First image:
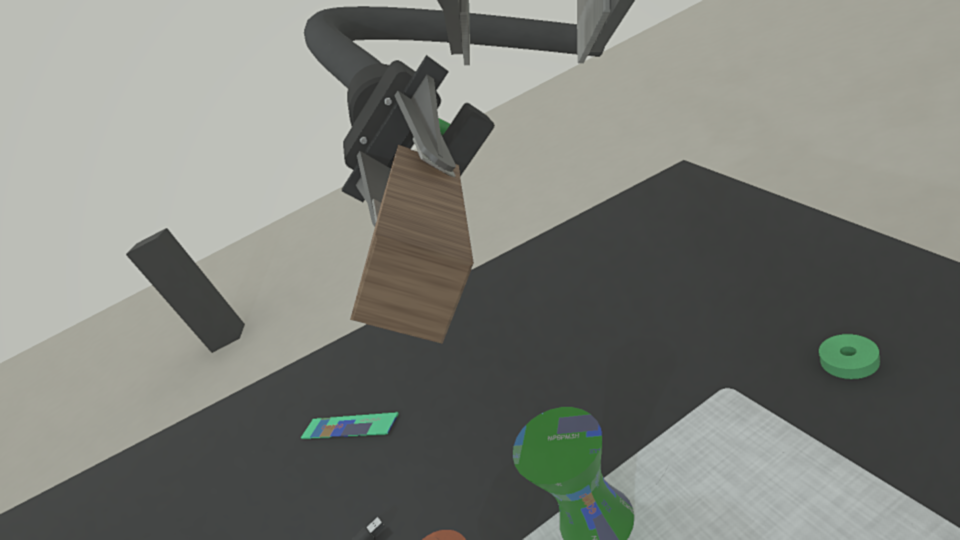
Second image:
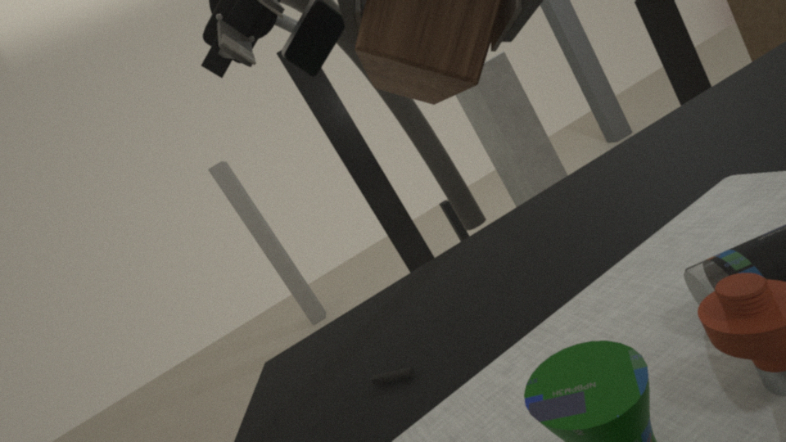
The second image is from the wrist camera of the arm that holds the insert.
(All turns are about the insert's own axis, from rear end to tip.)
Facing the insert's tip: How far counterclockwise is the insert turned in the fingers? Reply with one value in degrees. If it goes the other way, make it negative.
16
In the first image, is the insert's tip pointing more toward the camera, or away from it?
Toward
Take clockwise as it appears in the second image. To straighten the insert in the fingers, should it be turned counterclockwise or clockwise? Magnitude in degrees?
16 degrees counterclockwise
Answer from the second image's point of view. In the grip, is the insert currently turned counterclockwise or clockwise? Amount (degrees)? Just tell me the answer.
16 degrees clockwise
